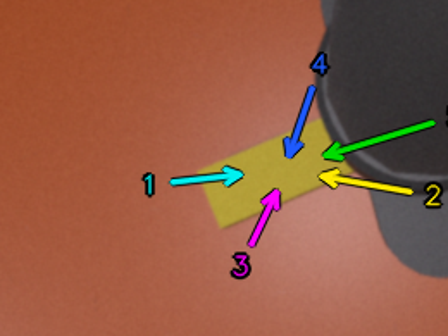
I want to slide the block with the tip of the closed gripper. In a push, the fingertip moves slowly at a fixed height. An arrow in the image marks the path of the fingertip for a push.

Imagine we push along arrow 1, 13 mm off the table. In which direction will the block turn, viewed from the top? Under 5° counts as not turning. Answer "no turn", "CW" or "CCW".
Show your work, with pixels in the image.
The push goes from [172, 182] to [239, 174].
In the image, it goes mostly right.
The center of mass is at [284, 169].
The push's line passes through the center of mass.
Pushing right, through the center of mass, slides it with almost no turn.
Answer: no turn
